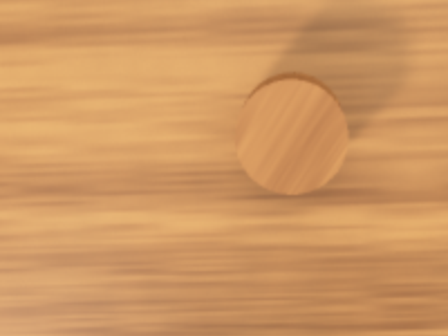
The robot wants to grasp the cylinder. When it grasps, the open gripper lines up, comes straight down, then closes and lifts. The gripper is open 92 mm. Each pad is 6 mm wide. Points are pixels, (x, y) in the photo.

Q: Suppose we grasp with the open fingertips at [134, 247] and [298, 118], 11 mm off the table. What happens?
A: A finger hits the cylinder on the way in.
